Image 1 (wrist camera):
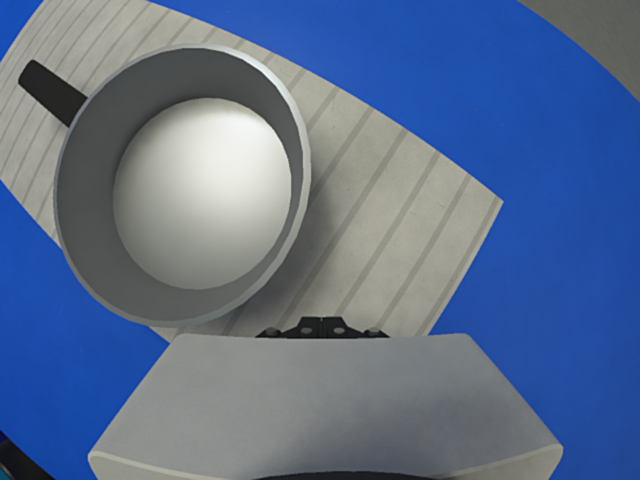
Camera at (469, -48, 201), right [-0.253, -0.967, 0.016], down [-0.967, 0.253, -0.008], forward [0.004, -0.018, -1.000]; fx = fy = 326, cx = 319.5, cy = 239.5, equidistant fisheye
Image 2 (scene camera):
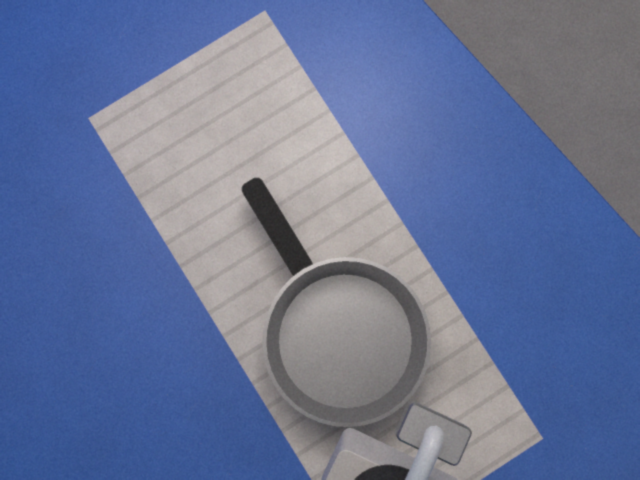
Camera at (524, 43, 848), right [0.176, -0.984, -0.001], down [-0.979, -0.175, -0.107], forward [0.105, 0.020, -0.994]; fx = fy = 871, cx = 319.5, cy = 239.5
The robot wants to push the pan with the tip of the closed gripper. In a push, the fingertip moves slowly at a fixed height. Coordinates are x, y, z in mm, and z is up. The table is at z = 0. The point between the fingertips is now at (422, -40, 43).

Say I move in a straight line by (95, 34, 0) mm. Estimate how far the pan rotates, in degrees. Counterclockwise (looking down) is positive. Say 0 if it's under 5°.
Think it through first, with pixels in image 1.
The push goes from (321, 337) to (209, 172).
In image 1, it goes mostly up.
The center of mass is at (177, 180). Projected to the push's height, it's at (159, 172).
The push's line passes right of the center of mass.
Pushing up, right of the center of mass, turns it counterclockwise.
Answer: 14
